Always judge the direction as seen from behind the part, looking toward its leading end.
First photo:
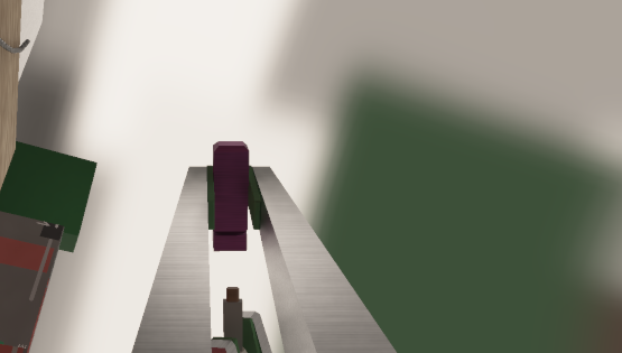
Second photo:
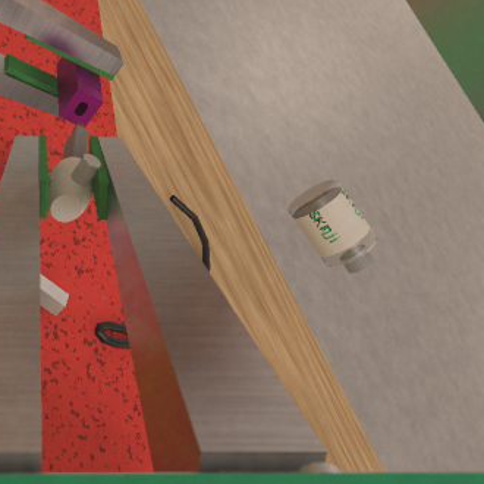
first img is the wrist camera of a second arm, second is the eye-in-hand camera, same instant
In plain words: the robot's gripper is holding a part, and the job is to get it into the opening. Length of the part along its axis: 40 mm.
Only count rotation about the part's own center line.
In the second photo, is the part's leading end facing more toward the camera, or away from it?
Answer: Away
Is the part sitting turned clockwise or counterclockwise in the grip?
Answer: Clockwise
